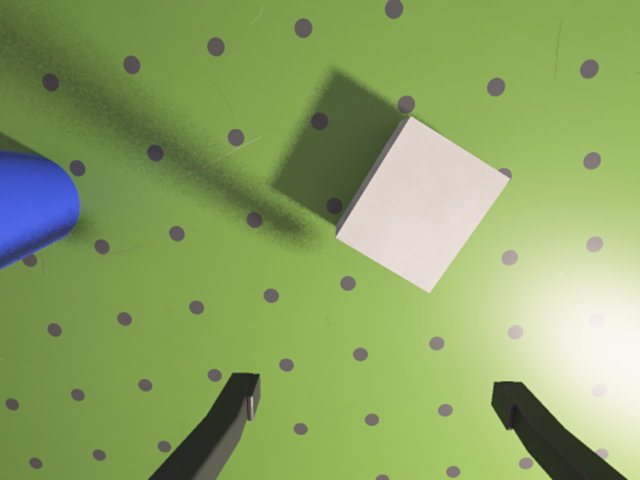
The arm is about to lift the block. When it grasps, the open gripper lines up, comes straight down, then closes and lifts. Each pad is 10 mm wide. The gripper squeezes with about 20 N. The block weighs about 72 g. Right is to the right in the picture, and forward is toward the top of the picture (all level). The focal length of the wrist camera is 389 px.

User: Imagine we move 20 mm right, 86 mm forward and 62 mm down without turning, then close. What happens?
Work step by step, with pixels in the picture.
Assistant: Open fingertips: (319, 150) and (501, 152)
Their height above the table: 4 mm
Way in: clear.
The fingers overlap it by 23 mm from their tips.
They meet a corner or a slope.
That's too steep for friction to hold.
Answer: It slips out as the fingers close.

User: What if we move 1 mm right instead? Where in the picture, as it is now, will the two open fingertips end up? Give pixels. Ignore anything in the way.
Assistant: (263, 385) and (494, 392)
